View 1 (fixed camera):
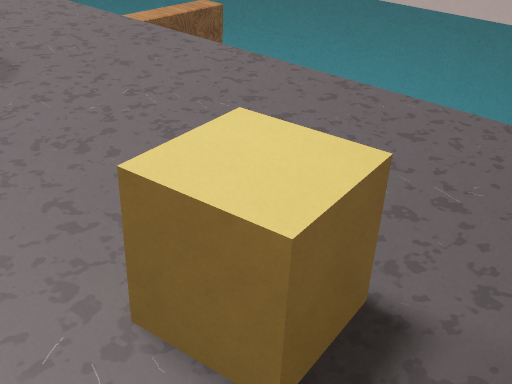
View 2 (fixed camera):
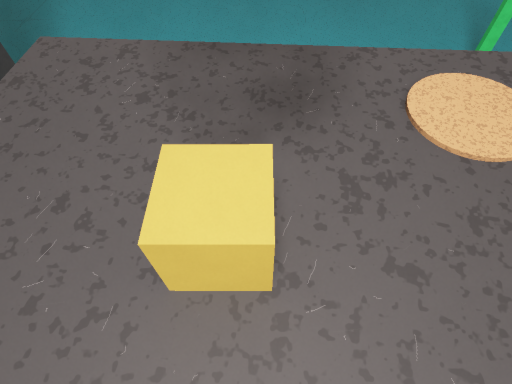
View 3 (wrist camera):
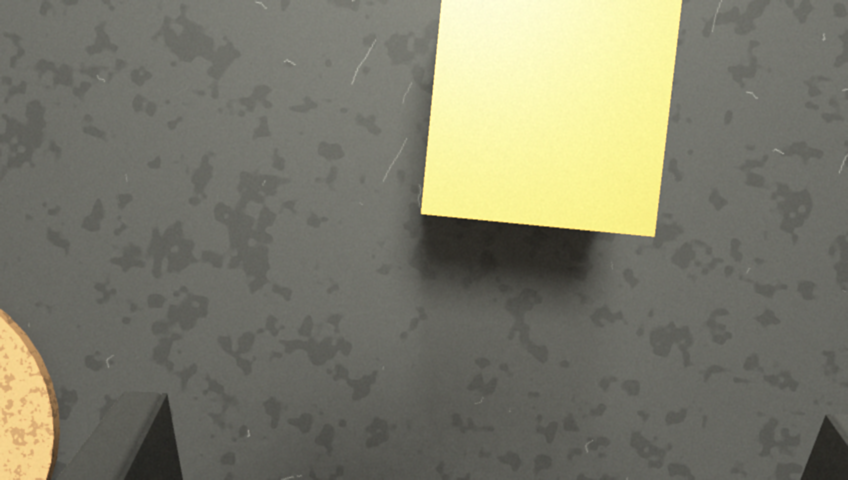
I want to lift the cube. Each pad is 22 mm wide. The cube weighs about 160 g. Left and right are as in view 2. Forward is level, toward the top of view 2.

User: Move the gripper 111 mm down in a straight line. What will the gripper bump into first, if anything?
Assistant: Nothing
